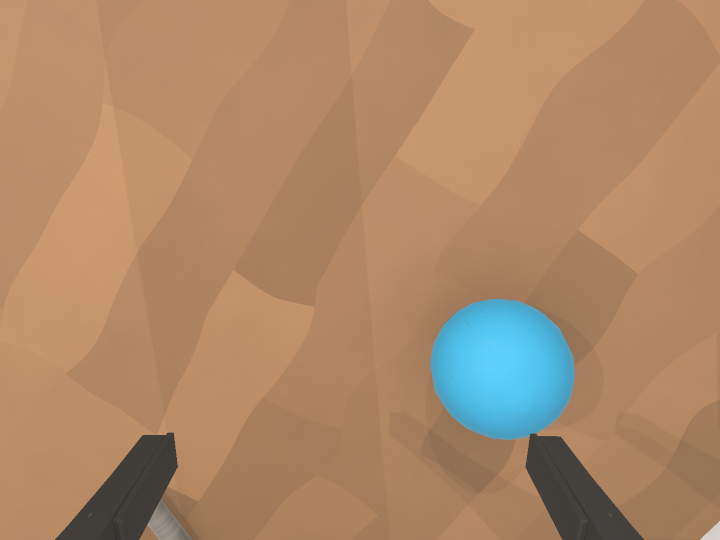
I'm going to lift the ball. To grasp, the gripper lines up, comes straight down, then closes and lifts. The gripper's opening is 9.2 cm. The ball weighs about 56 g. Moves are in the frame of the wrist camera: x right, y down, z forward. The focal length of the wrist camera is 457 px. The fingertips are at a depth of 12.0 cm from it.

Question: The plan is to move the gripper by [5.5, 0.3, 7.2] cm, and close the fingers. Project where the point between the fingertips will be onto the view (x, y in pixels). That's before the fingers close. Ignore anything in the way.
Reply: [485, 390]

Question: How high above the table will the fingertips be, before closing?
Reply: 2.9 cm

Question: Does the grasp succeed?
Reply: Yes.

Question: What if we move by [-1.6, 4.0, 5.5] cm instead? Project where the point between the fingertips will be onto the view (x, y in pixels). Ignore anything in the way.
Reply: [312, 498]

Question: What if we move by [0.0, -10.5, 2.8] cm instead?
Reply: [354, 92]

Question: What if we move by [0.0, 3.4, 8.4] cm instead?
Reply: [355, 452]

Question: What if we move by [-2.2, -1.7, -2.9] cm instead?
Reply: [237, 418]

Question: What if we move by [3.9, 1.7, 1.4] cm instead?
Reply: [487, 489]

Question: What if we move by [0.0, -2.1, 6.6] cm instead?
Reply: [355, 334]

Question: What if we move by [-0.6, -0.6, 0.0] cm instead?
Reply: [328, 427]
